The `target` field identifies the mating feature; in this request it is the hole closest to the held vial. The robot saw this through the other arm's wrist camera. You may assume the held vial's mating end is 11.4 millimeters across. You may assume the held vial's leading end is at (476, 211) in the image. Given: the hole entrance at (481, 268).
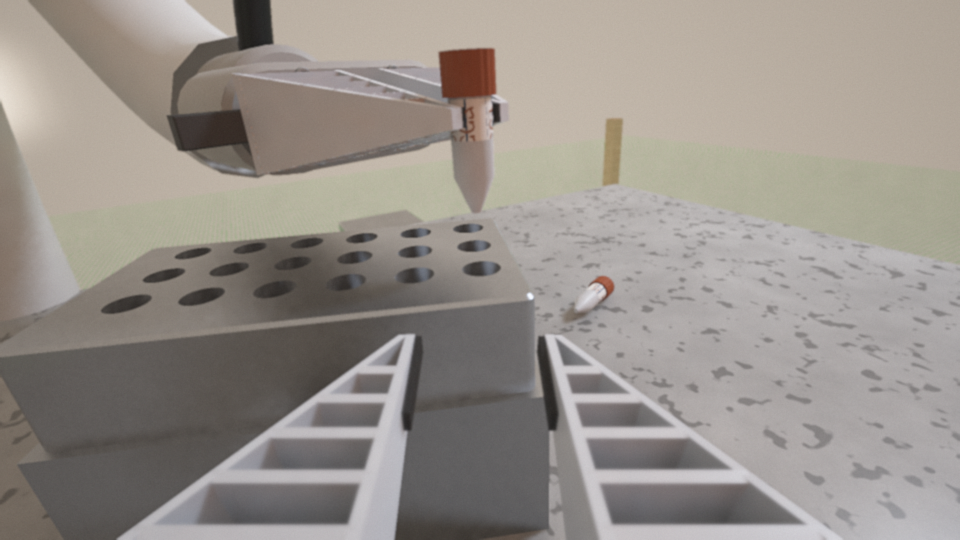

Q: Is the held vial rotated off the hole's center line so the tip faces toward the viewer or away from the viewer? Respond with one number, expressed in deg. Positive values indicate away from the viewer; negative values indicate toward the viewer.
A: 0.0
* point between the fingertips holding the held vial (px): (482, 115)
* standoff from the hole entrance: 18.1 mm
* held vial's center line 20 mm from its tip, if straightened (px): (472, 140)
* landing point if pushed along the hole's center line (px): (479, 269)
